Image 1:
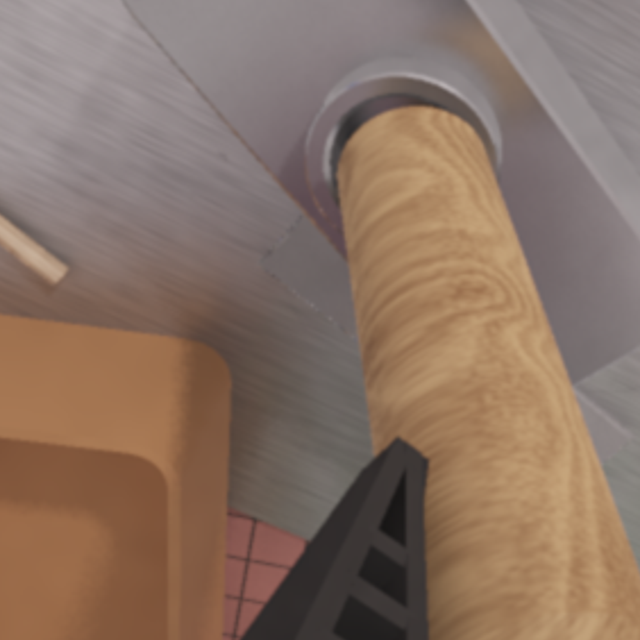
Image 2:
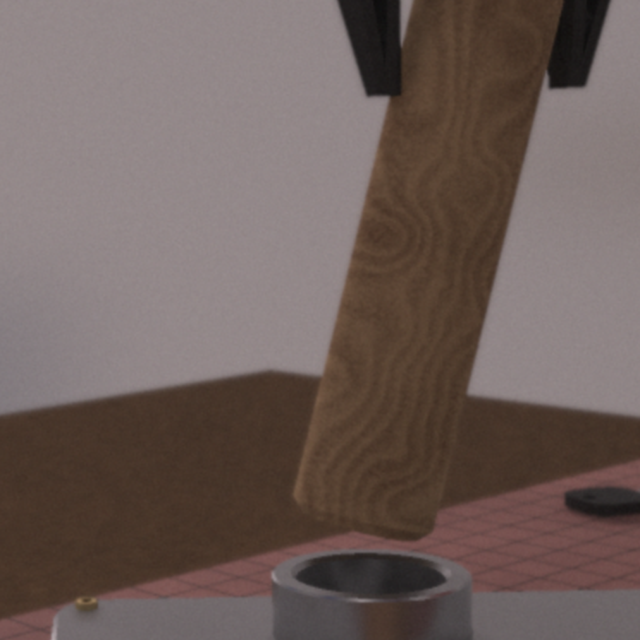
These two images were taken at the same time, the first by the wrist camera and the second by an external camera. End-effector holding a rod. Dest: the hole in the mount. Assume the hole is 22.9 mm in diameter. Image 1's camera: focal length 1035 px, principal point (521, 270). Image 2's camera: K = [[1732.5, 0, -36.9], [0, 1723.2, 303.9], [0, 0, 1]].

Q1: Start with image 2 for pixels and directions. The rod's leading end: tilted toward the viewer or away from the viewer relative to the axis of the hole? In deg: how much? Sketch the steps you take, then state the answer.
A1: If it were straight, the rod would be seen about 76° from end-on
It's seen about 83° from end-on
Its back end leans 83 - 76 = 7° away from the viewer, so its leading end points toward the viewer
Answer: 7 degrees toward
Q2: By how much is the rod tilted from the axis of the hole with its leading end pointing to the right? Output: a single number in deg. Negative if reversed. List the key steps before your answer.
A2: Leading end at (359, 525)
50 mm back along its center line: (434, 218)
If it were straight, that would be at (353, 211)
The difference has a component of 81.6 px to the right
At about 6.6 px/mm, that's 81.6 / 6.6 = 12.4 mm
Its back end leans asin(12.4 / 50) = 14° that way, so its leading end points to the left
Answer: -14
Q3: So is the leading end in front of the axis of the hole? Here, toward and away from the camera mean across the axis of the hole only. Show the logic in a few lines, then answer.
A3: Image 2: leading end at (359, 525), hole at (370, 572)
Image 1: leading end at (411, 167), hole at (402, 169)
Let g be the gap along the axis, d the offset away from image 2's camera, and s the offset to the right in image 2
s ≈ -1.5 mm
In image 2 it looks 7.4 mm out along the axis: 0.97 g + 0.26 d = 7.4
In image 1 it looks -0.7 mm out along the axis: 0.37 g - 0.66 d + 0.65 s = -0.7
Solving: g = 6.7 mm, d = 3.4 mm
Answer: No
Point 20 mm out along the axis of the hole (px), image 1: (387, 221)
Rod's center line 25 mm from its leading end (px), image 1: (435, 264)
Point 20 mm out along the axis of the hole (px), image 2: (367, 447)
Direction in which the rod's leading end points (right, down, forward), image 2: [-0.22, 0.97, 0.05]
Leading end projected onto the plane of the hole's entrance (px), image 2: (360, 566)
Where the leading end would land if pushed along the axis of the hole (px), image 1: (416, 152)
